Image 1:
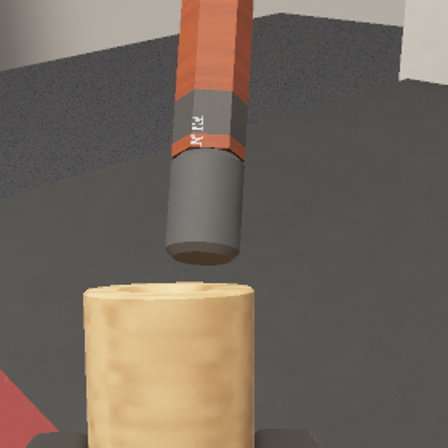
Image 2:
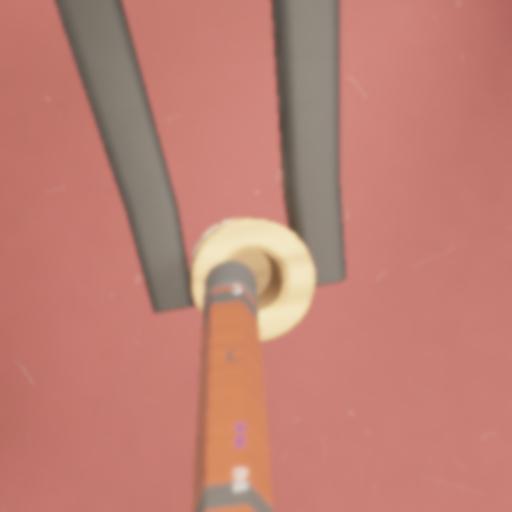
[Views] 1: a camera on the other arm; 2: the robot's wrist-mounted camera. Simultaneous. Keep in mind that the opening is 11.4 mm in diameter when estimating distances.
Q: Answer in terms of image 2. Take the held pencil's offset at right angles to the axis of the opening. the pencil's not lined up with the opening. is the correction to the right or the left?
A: to the right
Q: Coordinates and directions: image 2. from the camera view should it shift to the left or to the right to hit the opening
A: to the right
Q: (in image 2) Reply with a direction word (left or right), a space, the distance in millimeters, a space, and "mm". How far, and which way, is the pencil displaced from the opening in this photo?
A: left 4.4 mm
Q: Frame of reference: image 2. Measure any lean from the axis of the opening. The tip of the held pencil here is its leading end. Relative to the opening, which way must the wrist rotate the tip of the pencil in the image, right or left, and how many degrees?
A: Left, 2 degrees
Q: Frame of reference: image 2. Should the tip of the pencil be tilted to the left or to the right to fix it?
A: The tip should be tilted to the left.
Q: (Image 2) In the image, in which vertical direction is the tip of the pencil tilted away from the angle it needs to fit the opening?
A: Up
